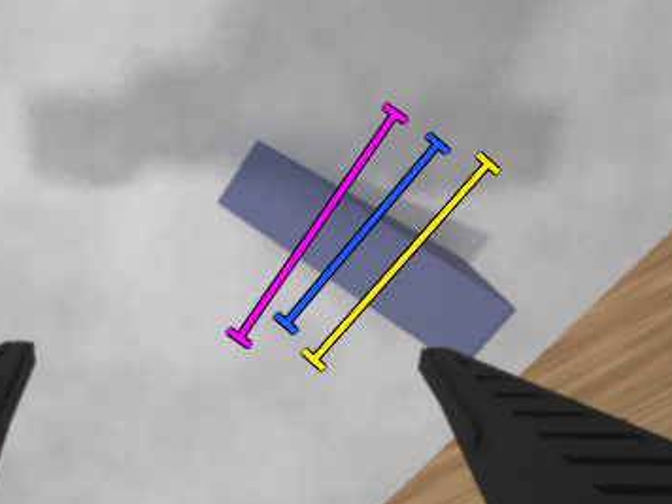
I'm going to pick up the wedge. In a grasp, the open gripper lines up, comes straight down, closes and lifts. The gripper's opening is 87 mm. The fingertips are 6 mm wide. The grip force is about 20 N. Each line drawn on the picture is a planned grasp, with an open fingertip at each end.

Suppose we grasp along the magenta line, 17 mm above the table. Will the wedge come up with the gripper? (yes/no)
no
